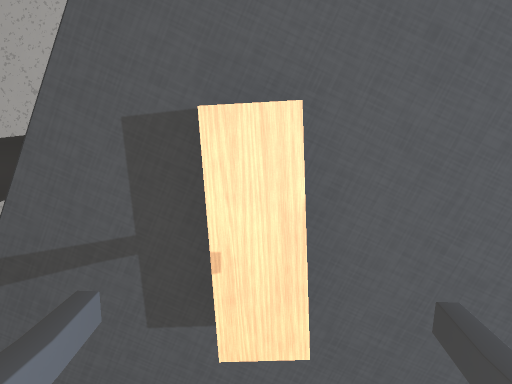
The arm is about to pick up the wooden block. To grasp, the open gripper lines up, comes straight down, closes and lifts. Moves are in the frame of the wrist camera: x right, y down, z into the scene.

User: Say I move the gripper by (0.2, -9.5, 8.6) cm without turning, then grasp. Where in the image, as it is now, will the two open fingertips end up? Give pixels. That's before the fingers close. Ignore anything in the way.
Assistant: (167, 84) and (364, 87)

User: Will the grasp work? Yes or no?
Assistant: No

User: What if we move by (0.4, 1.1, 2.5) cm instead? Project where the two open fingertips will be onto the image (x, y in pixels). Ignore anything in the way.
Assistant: (136, 317) and (415, 327)

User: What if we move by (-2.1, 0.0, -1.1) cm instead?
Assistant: (12, 317) and (376, 329)
